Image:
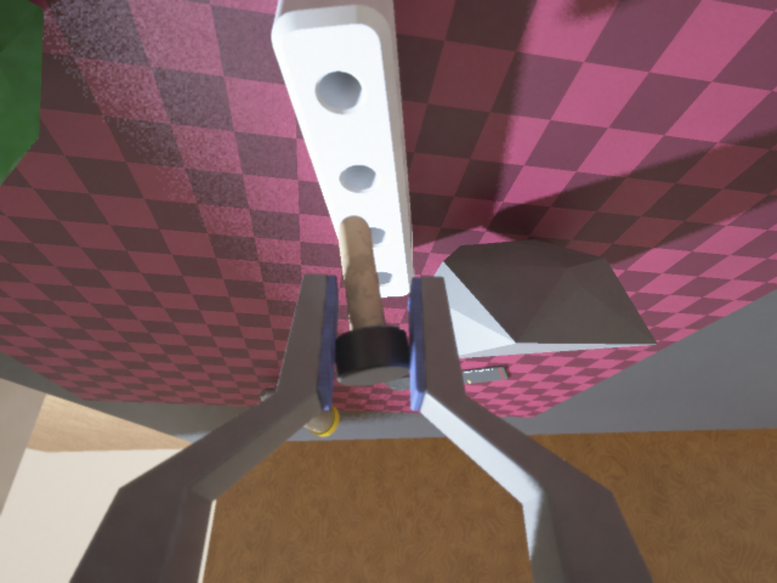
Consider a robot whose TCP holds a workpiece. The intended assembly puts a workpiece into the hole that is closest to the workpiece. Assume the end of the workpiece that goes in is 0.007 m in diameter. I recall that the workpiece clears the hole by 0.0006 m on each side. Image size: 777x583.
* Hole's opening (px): (359, 179)
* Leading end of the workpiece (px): (352, 217)
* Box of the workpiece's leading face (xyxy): [344, 213, 359, 221]
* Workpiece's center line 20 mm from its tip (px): (364, 302)
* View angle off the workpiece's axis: 57°
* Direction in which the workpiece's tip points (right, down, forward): [-0.16, -0.91, 0.39]
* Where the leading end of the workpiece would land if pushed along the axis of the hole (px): (354, 180)

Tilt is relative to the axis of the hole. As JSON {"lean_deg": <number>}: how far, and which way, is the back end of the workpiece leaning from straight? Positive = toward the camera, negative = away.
{"lean_deg": -5}

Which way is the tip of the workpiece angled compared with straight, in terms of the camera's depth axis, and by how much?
Toward the camera, 5°

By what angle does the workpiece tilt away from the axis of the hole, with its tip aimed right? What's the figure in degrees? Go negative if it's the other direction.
-10

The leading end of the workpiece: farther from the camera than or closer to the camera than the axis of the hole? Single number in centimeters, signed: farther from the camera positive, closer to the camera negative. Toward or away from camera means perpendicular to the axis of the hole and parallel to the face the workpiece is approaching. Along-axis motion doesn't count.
0.0

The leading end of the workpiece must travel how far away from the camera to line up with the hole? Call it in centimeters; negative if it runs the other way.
0.0
